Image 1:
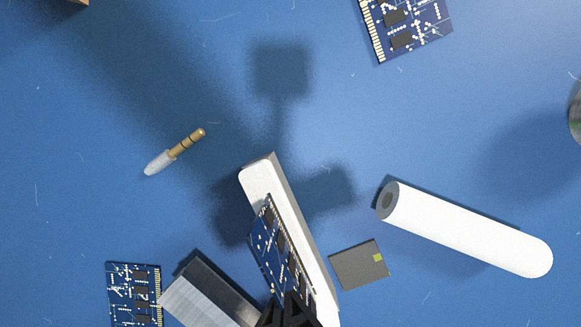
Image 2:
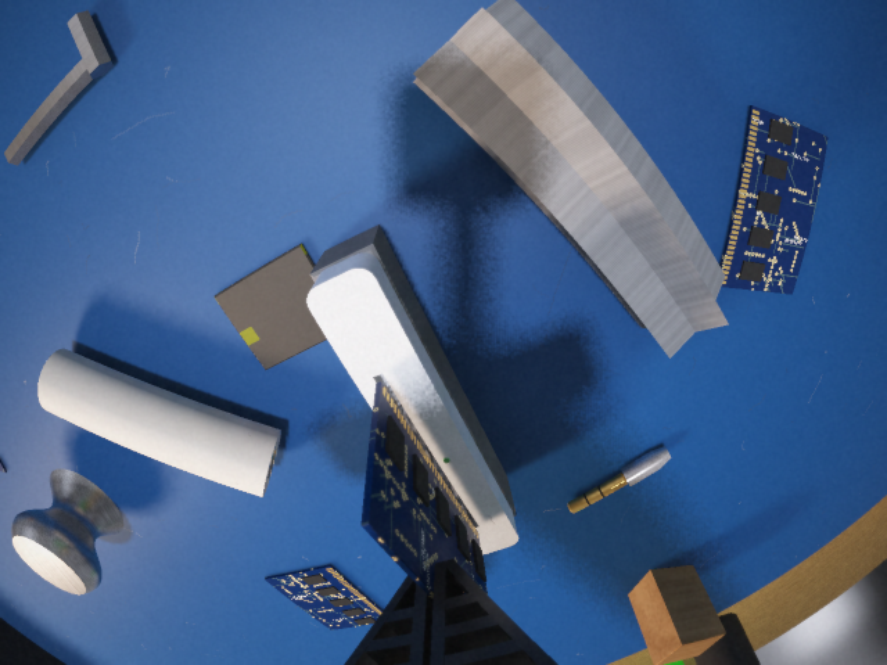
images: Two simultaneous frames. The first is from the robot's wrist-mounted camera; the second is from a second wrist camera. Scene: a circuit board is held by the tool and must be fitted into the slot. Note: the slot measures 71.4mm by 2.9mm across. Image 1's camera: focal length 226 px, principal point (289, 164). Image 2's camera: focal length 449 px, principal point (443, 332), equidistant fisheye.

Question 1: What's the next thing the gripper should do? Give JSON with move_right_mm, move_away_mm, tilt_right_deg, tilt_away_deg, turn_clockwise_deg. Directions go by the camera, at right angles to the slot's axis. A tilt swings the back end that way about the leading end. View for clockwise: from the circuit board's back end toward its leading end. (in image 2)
{"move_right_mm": -0.1, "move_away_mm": 0.1, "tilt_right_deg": 0, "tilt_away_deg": 0, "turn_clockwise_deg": 0}
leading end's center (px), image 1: (291, 248)
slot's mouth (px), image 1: (292, 246)
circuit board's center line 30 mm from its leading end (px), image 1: (288, 285)
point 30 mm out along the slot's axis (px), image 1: (289, 281)
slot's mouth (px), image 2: (433, 464)
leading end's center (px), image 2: (434, 470)
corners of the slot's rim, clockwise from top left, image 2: (372, 377), (382, 373), (479, 526), (471, 528)
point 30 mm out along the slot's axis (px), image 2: (438, 543)
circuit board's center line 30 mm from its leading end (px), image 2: (440, 551)
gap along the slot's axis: 2.5 mm
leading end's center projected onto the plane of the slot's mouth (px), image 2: (433, 464)
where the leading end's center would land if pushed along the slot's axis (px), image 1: (292, 246)

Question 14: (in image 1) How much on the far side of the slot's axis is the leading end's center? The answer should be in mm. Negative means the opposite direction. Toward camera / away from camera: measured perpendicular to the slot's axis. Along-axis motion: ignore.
0.1
